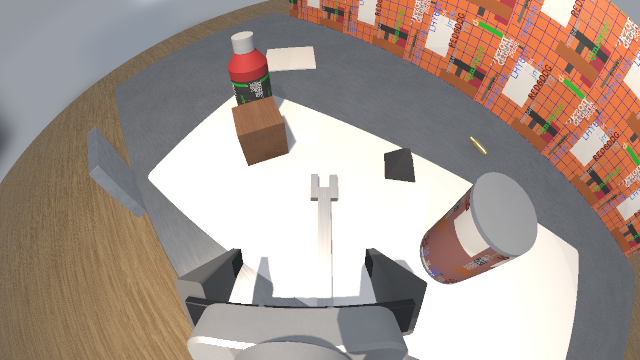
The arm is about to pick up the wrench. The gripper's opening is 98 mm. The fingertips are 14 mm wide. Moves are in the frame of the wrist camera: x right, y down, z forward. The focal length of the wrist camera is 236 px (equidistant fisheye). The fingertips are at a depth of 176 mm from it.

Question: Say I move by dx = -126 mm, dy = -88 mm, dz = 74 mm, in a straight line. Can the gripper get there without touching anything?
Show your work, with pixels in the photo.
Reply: Path of the gripper's tip: [302, 257] to [200, 156]
Height above the table: 60 mm to 45 mm
Nothing is in the way.
Answer: Yes
